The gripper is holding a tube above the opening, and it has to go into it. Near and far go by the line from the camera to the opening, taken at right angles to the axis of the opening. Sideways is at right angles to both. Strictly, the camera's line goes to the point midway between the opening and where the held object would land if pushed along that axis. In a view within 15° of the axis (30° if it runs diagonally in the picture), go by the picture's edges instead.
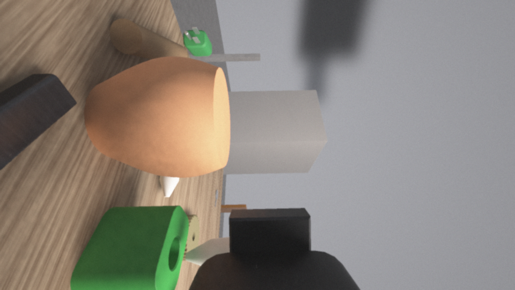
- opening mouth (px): (175, 252)
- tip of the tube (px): (186, 256)
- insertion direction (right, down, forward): [-1.00, 0.02, -0.01]
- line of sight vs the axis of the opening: 70°
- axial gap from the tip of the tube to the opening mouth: 6.6 mm
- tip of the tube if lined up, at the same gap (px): (185, 252)
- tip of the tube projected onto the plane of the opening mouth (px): (176, 256)

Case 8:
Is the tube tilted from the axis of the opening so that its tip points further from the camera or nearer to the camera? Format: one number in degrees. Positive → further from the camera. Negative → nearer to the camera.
-5

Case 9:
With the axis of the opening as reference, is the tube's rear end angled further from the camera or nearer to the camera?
further

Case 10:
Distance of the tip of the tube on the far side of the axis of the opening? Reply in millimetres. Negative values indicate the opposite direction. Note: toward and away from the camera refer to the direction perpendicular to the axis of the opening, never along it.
3.7

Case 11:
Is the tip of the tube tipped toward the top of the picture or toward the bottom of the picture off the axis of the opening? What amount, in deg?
down, 5°
